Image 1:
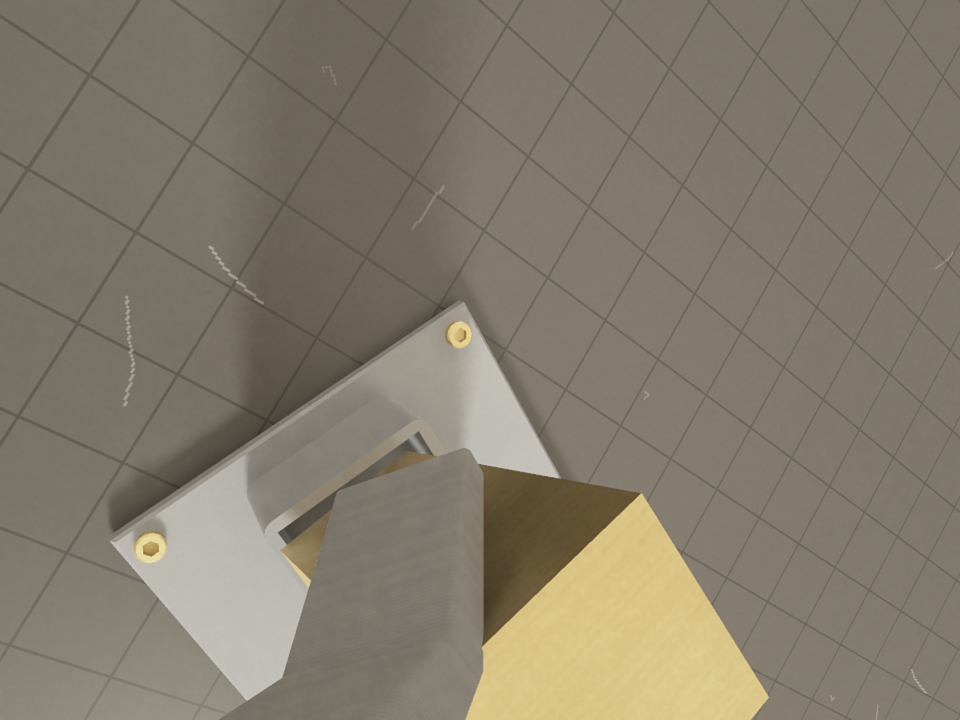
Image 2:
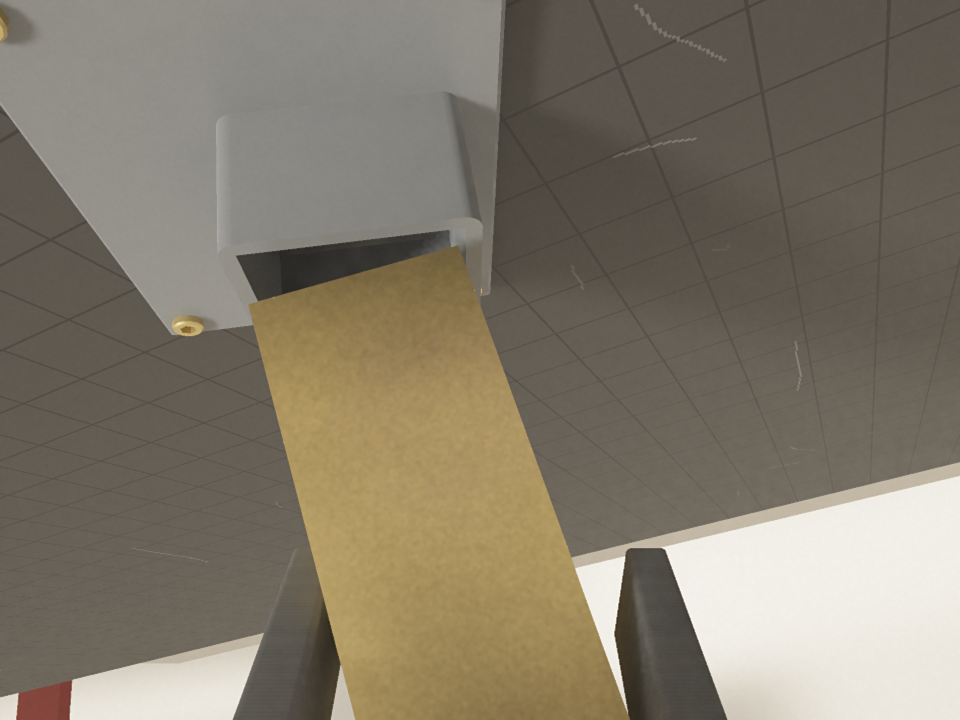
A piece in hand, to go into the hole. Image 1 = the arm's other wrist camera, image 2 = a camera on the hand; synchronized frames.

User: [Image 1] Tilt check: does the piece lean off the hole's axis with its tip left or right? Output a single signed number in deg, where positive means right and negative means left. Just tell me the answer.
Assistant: -1
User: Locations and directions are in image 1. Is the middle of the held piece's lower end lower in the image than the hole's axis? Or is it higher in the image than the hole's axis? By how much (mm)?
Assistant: Lower, 1.3 mm
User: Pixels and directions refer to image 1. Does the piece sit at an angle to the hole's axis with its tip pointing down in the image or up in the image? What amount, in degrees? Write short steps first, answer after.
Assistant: Tip at (388, 558)
50 mm back along its center line: (502, 627)
If it were straight, that would be at (500, 701)
The difference has a component of 68.2 px up in the image
At about 6.69 px/mm, that's 68.2 / 6.69 = 10.2 mm
Its back end leans asin(10.2 / 50) = 12° that way, so its tip points down in the image
Final answer: Down, 12°
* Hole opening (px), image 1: (392, 542)
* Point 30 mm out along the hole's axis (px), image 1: (448, 609)
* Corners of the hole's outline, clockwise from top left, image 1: (277, 532), (418, 431), (493, 550), (366, 651)
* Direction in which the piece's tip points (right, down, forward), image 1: [-0.42, 0.05, 0.91]
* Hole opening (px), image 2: (365, 299)
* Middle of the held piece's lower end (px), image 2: (366, 315)
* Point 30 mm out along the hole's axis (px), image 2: (384, 475)
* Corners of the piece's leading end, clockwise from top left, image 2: (248, 304), (458, 245), (456, 324), (291, 373)
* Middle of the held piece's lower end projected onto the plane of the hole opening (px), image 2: (363, 291)
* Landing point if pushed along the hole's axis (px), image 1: (382, 550)
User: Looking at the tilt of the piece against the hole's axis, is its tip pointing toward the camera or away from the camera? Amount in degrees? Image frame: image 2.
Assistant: Toward, 6°
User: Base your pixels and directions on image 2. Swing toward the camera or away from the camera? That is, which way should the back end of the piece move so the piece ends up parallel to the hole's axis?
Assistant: Toward
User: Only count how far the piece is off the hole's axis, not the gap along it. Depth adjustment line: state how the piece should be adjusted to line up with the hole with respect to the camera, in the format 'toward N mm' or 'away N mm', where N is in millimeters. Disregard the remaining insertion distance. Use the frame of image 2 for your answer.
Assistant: away 2.5 mm
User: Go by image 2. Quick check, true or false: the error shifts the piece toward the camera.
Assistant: True
